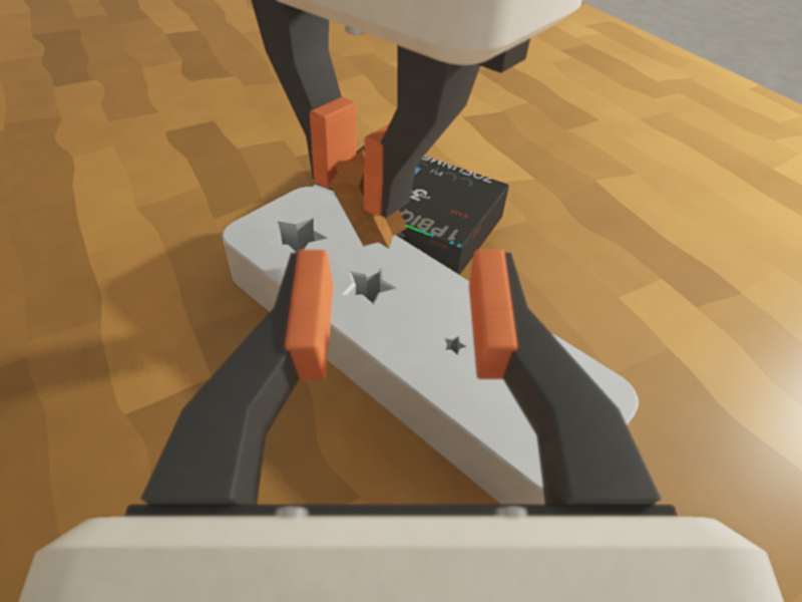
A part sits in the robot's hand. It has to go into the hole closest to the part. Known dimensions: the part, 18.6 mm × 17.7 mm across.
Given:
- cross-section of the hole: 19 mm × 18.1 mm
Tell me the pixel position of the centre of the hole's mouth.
[368, 284]

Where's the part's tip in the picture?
[383, 232]

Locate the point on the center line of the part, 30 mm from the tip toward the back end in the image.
[356, 177]

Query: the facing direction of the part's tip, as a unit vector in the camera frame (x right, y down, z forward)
[0.28, 0.53, 0.80]

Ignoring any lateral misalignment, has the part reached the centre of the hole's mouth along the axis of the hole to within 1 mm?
No

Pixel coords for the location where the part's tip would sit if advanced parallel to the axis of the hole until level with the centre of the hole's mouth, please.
[382, 265]

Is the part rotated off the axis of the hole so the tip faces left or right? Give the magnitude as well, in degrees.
Right, 19°

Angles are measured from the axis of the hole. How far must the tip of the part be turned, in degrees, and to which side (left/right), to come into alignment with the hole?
19 degrees, left

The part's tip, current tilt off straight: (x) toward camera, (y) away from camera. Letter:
y

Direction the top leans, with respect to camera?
Toward the camera.

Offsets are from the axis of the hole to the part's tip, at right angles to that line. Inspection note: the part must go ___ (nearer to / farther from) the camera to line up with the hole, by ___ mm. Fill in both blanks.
Nearer to, 11.6 mm

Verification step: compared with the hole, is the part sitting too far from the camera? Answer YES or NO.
YES

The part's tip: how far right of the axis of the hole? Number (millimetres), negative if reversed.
+5.5
